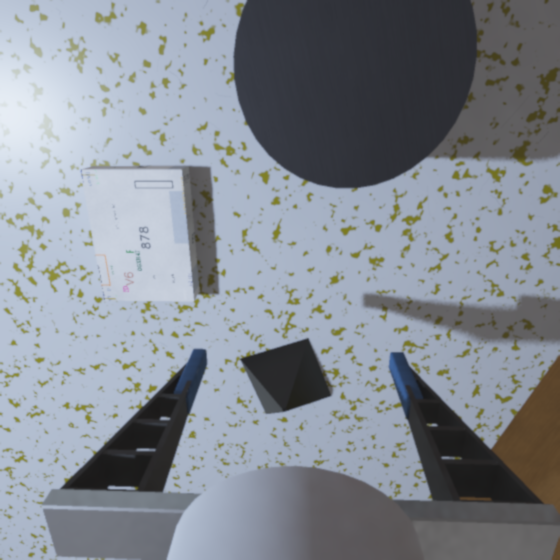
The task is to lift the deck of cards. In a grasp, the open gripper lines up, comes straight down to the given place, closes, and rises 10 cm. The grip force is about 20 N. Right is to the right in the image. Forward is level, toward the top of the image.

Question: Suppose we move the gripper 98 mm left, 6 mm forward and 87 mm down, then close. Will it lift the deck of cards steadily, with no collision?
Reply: Yes.

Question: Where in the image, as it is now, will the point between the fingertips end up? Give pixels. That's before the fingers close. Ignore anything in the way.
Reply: (145, 272)

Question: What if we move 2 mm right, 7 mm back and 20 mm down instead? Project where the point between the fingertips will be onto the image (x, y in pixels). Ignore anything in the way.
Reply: (300, 348)

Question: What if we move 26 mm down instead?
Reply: (297, 329)

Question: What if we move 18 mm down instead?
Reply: (297, 337)

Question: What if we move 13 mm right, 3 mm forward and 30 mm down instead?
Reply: (323, 321)

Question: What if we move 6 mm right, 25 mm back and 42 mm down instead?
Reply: (308, 356)

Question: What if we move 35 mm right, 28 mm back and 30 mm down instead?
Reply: (361, 374)

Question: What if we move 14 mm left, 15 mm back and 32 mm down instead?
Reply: (271, 349)
